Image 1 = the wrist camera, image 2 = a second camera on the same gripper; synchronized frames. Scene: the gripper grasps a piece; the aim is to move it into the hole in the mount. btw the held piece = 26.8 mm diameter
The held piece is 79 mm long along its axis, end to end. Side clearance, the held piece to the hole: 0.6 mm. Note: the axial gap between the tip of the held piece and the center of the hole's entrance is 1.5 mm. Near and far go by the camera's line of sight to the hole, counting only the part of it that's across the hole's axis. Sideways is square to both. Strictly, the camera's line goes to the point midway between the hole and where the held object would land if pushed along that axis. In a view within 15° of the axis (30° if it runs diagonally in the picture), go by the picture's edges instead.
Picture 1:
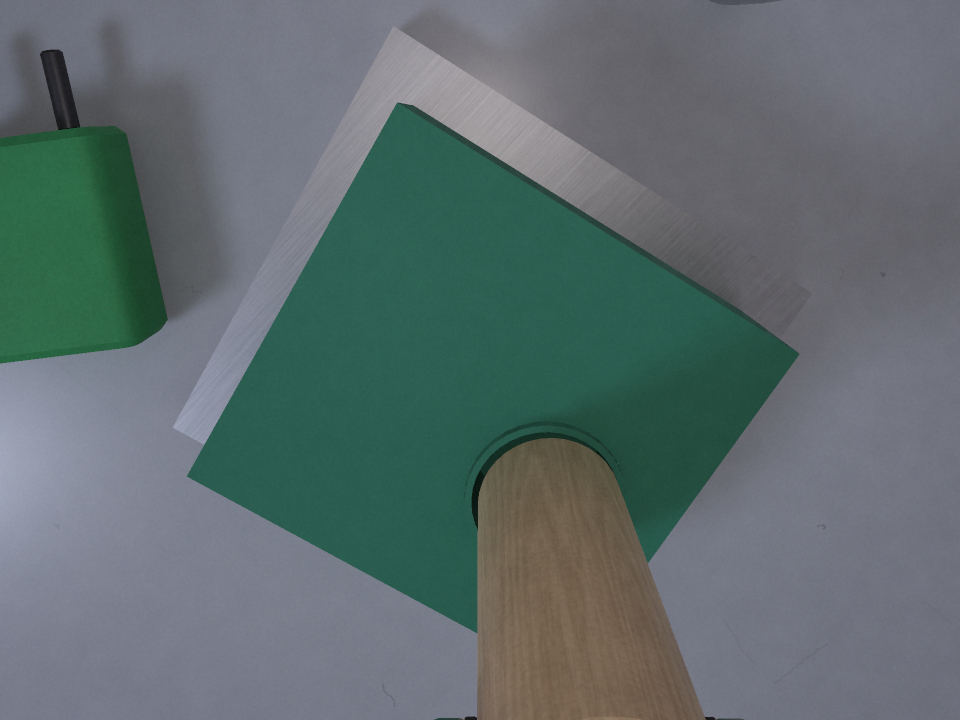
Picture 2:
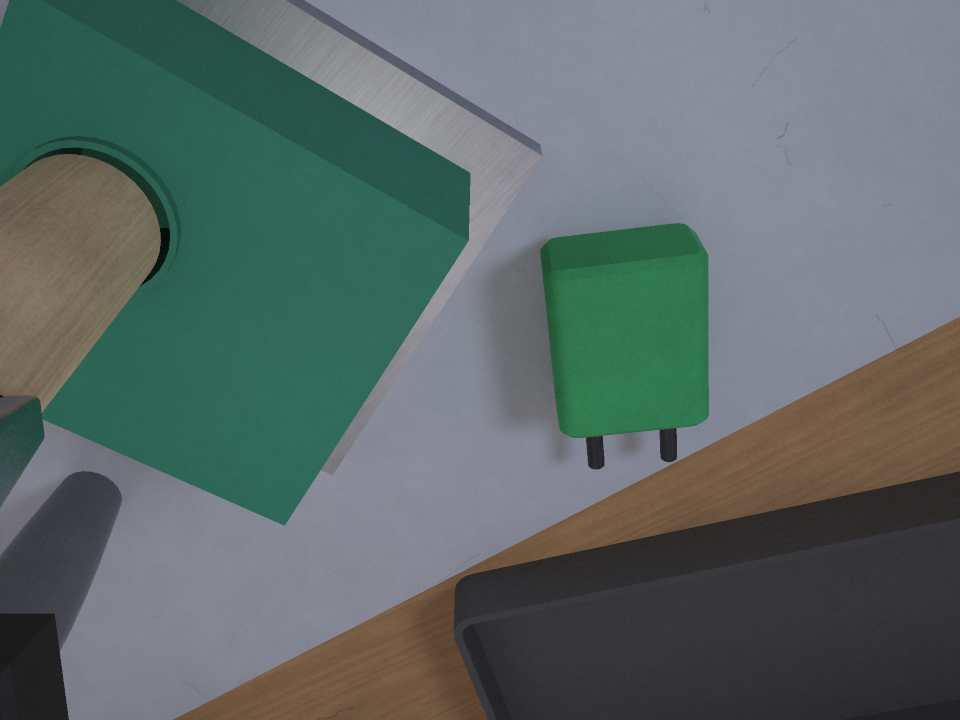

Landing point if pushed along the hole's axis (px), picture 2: [88, 224]
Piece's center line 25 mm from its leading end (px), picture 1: [561, 571]
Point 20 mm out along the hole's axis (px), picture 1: [554, 551]
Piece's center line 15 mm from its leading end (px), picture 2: [50, 260]
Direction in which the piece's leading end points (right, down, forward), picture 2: [0.00, -0.50, 0.87]
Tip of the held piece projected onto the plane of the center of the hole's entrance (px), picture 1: [548, 502]
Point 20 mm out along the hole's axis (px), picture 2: [45, 269]
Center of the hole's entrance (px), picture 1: [545, 502]
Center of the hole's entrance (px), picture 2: [91, 223]
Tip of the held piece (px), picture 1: [549, 505]
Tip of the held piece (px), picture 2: [85, 227]
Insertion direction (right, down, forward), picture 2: [0.00, -0.50, 0.86]
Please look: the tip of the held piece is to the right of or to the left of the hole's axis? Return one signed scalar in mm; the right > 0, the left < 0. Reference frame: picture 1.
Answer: 0.6
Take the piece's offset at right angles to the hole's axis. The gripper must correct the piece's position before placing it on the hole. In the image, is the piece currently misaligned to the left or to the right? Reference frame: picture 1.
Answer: To the right
